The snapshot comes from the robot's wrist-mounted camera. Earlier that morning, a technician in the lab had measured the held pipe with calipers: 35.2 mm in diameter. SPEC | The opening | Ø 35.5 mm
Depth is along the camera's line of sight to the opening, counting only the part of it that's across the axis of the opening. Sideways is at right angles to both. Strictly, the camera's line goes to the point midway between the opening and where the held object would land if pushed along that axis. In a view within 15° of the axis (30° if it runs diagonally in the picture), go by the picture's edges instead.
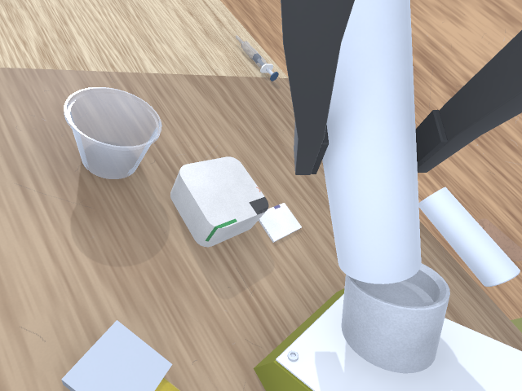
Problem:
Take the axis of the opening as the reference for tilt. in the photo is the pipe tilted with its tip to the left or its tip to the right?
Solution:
right

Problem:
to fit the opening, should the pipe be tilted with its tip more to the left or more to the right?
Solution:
left

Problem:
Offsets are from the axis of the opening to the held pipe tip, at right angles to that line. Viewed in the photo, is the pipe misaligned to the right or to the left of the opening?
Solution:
Left

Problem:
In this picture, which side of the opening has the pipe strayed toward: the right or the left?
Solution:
It has strayed toward the left.

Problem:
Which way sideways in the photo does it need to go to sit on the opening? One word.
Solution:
right

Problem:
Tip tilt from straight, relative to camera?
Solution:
6° away from the camera.
